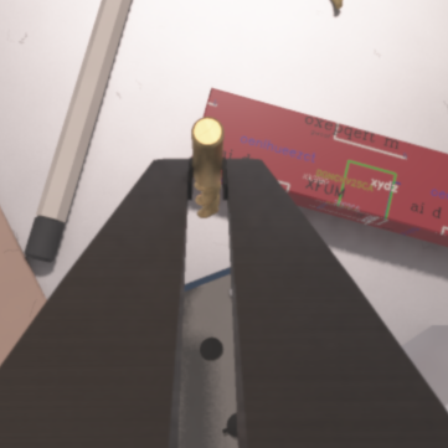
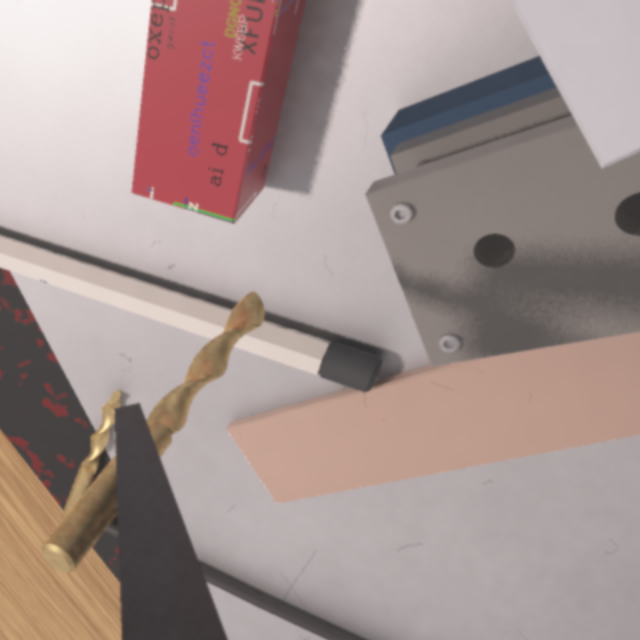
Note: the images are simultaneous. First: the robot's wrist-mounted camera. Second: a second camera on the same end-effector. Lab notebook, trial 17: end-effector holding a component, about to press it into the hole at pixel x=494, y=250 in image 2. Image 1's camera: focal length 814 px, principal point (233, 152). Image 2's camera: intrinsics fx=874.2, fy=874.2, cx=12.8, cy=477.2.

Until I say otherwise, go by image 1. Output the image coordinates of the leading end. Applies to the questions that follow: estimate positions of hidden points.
(207, 211)
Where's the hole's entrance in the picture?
(211, 349)
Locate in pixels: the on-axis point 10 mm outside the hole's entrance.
(213, 350)
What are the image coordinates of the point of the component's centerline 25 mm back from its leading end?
(207, 190)
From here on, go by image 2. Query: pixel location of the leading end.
(257, 304)
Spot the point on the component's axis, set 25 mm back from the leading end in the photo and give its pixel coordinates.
(197, 380)
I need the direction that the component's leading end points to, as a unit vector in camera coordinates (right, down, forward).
[0.58, -0.66, 0.49]
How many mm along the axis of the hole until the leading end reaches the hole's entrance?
22 mm
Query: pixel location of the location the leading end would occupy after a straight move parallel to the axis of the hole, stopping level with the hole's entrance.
(294, 251)
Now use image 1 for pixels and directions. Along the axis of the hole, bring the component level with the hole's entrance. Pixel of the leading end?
(203, 221)
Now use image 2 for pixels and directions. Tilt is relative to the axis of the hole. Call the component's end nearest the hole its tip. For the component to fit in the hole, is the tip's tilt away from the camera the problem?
No
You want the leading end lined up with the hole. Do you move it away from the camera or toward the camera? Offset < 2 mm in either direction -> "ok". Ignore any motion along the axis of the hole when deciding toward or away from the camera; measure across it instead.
toward
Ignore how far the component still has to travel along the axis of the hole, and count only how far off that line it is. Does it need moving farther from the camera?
No.
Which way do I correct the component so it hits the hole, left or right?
right
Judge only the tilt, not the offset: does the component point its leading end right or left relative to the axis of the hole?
right
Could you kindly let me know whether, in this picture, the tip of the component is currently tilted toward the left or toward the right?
The tip is tilted toward the right.
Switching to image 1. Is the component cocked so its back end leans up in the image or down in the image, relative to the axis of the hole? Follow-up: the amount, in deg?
5° up
